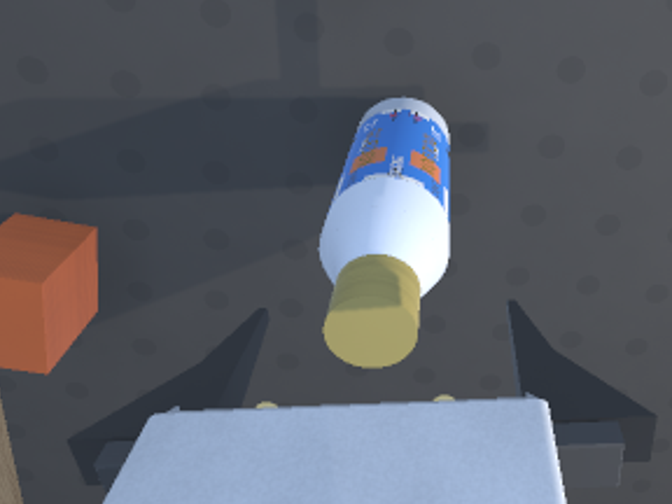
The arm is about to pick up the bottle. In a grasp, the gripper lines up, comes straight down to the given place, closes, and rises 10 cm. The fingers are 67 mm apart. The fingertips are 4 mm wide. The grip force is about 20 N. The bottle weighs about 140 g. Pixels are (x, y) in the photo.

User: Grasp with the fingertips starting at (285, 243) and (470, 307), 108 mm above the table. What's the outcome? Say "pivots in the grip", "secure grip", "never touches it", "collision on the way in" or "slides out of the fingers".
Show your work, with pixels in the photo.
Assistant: Way in: clear.
The fingers overlap it by 26 mm from their tips.
Width at the pads: 31 mm
Once gripped, the pads press on it about 25° from head-on.
Weight: about 140 g
Center of mass: (393, 199), 1 mm horizontally from the middle of where it's gripped
The pads can hold that.
Answer: secure grip
